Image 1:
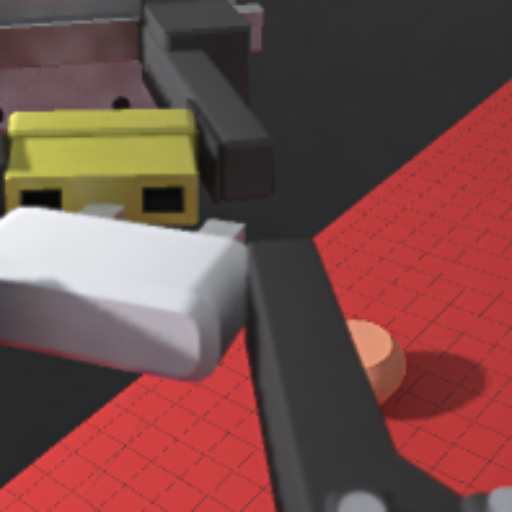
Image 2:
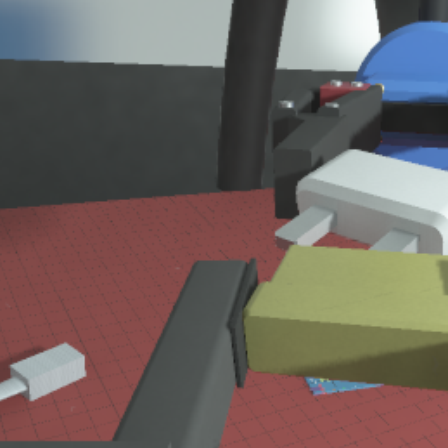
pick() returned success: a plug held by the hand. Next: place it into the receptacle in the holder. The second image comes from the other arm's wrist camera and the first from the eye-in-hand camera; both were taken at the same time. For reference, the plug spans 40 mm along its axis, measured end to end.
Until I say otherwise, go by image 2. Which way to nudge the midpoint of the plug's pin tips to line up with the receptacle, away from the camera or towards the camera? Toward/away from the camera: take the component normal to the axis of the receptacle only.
Towards

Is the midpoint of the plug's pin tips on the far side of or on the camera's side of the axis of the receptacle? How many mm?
5 mm to the far side

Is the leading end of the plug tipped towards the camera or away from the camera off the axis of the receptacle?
Away

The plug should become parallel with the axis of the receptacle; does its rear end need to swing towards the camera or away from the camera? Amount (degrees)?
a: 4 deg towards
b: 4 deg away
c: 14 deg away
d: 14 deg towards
c

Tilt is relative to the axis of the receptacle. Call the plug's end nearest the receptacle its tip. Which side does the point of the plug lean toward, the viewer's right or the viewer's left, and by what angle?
The viewer's left, 21°

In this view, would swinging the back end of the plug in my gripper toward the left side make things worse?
No
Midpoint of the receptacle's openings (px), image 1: [102, 201]
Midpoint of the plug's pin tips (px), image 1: [167, 222]
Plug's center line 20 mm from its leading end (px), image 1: [122, 267]
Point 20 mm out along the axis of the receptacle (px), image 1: [102, 257]
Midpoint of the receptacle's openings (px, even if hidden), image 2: [373, 272]
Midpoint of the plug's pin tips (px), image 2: [325, 258]
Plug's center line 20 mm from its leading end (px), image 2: [374, 218]
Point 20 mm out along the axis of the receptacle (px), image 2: [385, 231]
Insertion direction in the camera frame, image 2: [-0.17, 0.48, -0.86]
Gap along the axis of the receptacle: 7 mm
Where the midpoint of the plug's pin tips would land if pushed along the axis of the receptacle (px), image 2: [318, 273]
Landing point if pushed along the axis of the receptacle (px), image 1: [165, 204]
